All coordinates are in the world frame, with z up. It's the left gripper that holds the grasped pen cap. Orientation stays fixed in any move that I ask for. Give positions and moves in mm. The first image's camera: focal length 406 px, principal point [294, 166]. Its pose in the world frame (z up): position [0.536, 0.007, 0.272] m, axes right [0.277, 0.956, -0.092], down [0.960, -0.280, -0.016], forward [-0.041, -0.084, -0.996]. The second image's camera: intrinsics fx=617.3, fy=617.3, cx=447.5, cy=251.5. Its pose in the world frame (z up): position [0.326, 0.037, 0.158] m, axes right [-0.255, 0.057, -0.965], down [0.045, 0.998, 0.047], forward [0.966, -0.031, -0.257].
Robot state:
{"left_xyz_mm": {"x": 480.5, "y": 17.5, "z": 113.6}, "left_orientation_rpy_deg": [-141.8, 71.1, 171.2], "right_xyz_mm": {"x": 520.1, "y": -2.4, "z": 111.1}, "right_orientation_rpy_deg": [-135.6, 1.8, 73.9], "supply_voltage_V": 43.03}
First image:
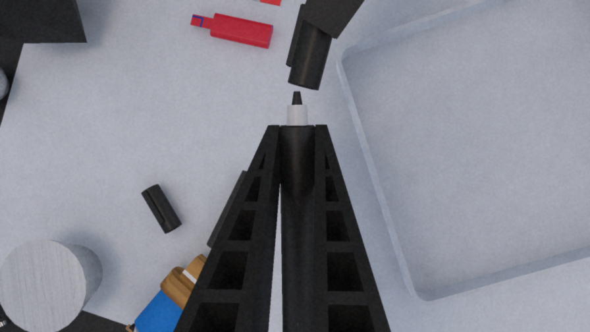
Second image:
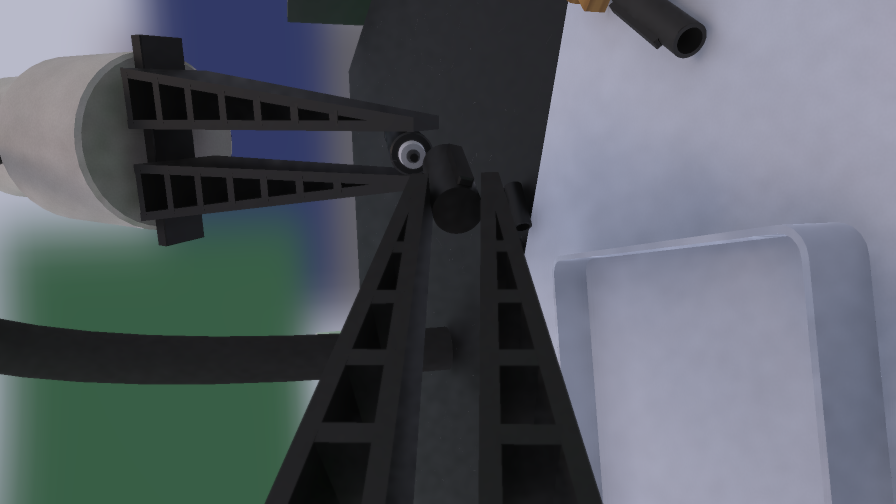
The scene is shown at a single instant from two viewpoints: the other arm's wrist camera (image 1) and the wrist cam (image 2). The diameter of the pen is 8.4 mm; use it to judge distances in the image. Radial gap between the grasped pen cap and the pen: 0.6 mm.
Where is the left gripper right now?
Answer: {"x": 480.5, "y": 17.5, "z": 113.6}

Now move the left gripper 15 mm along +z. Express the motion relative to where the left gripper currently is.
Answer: {"x": 0.0, "y": 0.0, "z": 15.0}

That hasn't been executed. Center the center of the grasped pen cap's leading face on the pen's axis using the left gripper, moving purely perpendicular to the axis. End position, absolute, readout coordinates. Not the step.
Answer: {"x": 481.3, "y": 15.5, "z": 122.2}

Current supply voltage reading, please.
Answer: 43.03 V
